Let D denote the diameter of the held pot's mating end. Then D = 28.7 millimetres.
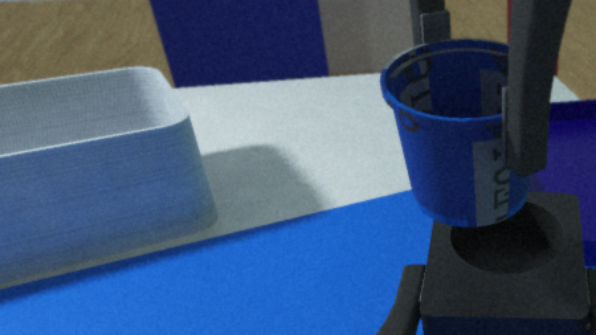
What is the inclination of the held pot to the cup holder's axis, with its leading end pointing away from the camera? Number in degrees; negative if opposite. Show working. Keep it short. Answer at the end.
If it were straight, the held pot would be seen about 53° from end-on
It's seen about 53° from end-on
Its back end leans 53 - 53 = 0°
So: 0
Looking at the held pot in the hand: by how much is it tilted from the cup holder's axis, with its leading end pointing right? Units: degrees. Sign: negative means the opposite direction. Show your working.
Leading end at (470, 189)
30 mm back along its center line: (465, 78)
If it were straight, that would be at (466, 78)
The difference has a component of 1.1 px left
At about 4.64 px/mm, that's 1.1 / 4.64 = 0.2 mm
Its back end leans asin(0.2 / 30) = 0° that way
So: 0
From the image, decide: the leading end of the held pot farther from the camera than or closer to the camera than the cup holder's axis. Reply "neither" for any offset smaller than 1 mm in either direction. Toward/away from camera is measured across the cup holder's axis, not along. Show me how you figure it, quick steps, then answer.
Leading end at (470, 189), cup holder at (507, 234)
Gap along the axis ≈ 18.2 mm
Pushed straight in, it lands at (473, 244)
Its miss has a component of 9.7 px closer to the camera
Scale that way ≈ 2.44 px/mm
Offset = 9.7 / 2.44 = 4.0 mm
So: closer
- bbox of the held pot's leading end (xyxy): [412, 156, 527, 226]
